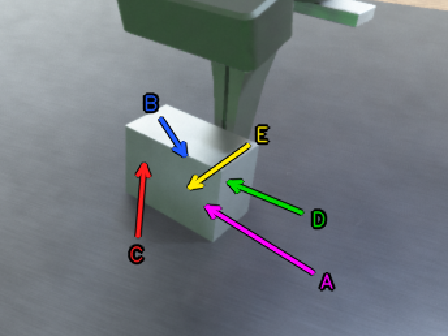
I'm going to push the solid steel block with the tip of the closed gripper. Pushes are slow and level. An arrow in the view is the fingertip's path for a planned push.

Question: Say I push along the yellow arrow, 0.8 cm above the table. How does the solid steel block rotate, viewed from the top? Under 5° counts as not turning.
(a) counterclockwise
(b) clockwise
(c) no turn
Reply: c

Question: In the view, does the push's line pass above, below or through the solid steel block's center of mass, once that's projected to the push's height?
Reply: Through it

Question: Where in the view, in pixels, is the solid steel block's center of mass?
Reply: [188, 169]

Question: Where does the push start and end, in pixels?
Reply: From [248, 145] to [190, 187]
